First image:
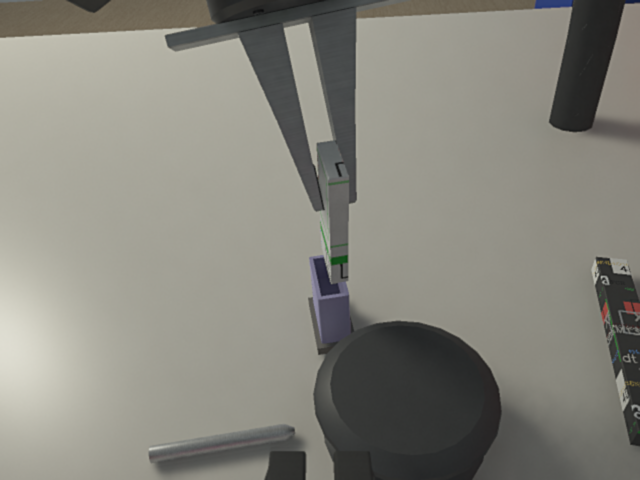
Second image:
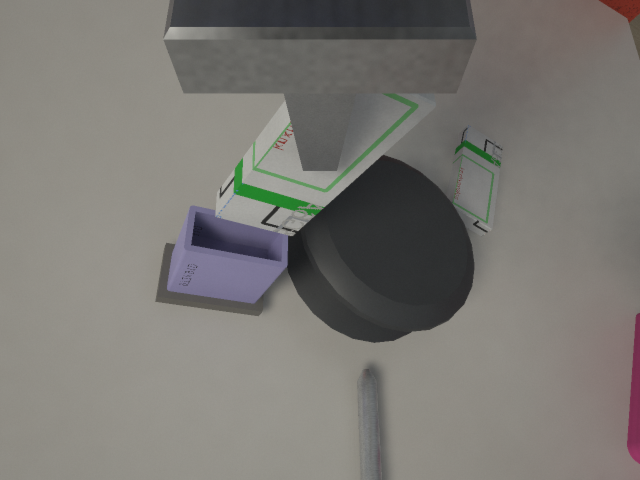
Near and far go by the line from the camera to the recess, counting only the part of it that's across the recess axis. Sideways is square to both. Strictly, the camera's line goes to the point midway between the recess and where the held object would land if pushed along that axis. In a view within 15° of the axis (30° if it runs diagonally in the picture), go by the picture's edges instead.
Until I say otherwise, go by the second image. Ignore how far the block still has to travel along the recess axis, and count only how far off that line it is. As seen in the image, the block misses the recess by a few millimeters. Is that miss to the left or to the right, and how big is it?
To the right, 0.8 mm
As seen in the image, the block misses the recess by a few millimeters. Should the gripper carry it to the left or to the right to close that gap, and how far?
To the left, 0.8 mm
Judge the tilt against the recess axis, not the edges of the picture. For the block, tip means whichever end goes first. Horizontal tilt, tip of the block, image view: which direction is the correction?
Right
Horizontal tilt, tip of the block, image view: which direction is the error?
Left
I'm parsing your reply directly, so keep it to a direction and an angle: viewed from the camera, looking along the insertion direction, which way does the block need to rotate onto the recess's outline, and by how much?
clockwise 1.8°
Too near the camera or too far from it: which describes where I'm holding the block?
Too far from it.
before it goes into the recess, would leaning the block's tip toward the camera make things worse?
yes
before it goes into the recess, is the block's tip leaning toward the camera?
yes
